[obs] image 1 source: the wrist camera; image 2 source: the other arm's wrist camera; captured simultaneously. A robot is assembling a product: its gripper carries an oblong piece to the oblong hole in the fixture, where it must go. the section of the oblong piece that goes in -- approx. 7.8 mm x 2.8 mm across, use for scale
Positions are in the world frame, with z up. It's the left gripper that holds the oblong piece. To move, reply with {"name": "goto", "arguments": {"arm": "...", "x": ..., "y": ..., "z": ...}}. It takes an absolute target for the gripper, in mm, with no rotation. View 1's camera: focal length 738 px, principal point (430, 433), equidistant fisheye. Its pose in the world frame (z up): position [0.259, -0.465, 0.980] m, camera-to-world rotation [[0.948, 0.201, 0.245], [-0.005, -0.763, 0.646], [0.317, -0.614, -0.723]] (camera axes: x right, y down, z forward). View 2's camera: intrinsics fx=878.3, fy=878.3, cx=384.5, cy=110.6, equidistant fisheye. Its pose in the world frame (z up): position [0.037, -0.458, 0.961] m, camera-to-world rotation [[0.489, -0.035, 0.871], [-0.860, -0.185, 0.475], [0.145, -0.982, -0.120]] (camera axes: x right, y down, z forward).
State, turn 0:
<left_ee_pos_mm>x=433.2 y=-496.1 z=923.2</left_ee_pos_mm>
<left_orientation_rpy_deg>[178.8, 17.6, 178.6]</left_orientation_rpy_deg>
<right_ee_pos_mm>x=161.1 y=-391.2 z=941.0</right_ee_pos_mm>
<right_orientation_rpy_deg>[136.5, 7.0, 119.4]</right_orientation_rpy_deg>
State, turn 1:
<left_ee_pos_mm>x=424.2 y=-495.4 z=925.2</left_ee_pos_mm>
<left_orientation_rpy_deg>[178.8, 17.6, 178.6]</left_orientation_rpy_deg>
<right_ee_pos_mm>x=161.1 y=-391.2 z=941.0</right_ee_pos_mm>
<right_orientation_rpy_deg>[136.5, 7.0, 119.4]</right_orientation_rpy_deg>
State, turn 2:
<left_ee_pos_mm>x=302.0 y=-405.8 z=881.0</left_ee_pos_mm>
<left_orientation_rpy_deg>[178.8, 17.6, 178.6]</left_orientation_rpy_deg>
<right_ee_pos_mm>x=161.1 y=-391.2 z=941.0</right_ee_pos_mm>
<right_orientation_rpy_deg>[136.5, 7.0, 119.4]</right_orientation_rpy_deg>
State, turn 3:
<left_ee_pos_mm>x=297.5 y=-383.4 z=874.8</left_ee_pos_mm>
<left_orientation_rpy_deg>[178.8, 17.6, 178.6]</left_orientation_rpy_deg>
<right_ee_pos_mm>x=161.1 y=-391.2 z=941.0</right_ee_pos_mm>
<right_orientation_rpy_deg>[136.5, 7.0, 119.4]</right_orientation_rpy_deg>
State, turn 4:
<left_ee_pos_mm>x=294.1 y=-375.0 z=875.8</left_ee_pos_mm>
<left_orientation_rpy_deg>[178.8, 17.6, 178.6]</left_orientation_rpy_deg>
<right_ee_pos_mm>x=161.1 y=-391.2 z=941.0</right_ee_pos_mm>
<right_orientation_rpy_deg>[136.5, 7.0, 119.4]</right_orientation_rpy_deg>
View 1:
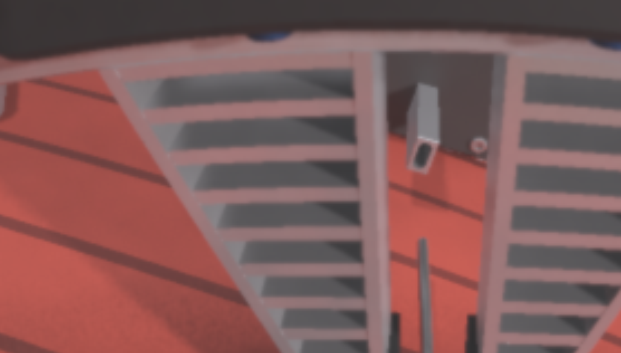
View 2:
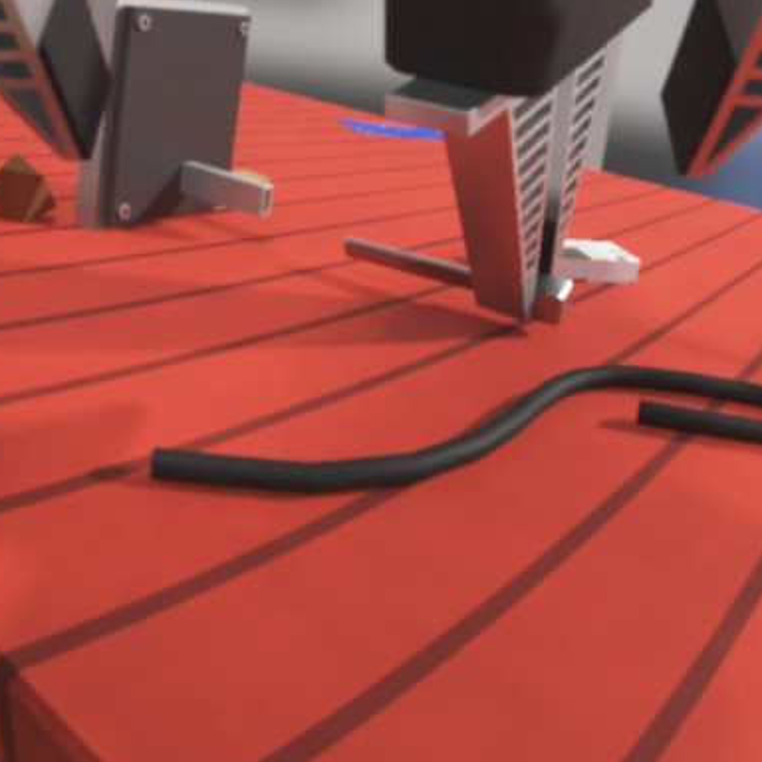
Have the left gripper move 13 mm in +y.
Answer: {"name": "goto", "arguments": {"arm": "left", "x": 294.1, "y": -362.0, "z": 875.8}}

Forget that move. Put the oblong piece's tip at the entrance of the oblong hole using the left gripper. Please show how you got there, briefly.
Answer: Now at x=294.1 y=-375.0 z=875.8
Move by x=-2.9 y=34.0 z=8.3
x: 294.1 - 2.9 = 291.2
y: -375.0 + 34.0 = -341.0
z: 875.8 + 8.3 = 884.1
Final answer: {"name": "goto", "arguments": {"arm": "left", "x": 291.2, "y": -341.0, "z": 884.1}}
